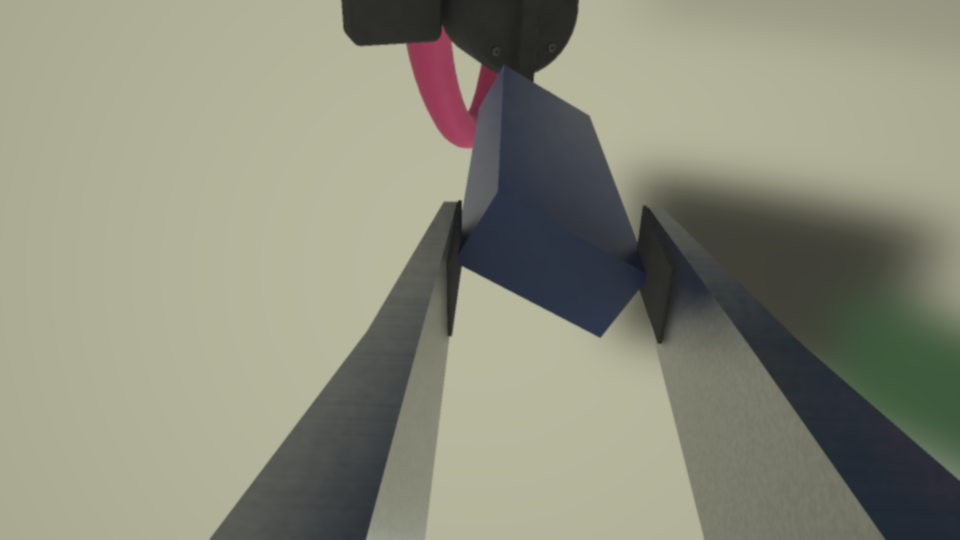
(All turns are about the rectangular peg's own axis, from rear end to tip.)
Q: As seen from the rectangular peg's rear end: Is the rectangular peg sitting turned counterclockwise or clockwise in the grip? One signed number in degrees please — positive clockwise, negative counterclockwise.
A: 29

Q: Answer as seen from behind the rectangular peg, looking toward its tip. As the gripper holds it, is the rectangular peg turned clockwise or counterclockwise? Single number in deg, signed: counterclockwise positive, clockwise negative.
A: -29

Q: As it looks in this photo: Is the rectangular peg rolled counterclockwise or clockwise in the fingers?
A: Clockwise
